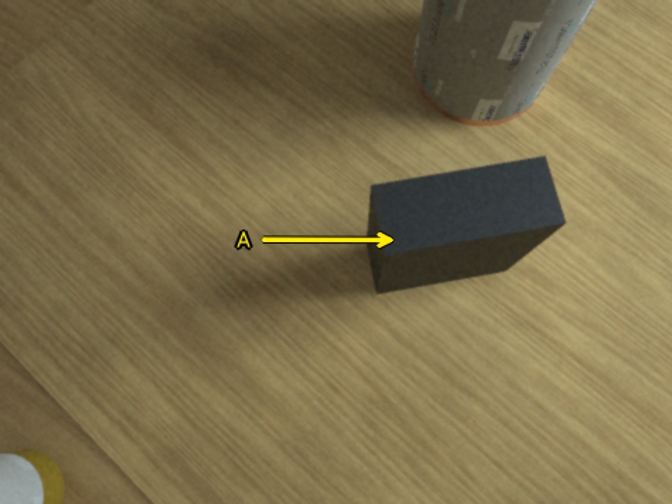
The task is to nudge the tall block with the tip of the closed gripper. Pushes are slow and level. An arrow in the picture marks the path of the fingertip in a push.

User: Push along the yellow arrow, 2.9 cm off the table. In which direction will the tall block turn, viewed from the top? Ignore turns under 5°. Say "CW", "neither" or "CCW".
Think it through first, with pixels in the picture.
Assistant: The push goes from [263, 239] to [390, 239].
In the picture, it goes mostly right.
The center of mass is at [448, 235]. Projected to the push's height, it's at [446, 239].
The push's line passes through the center of mass.
Pushing right, through the center of mass, slides it with almost no turn.
Answer: neither
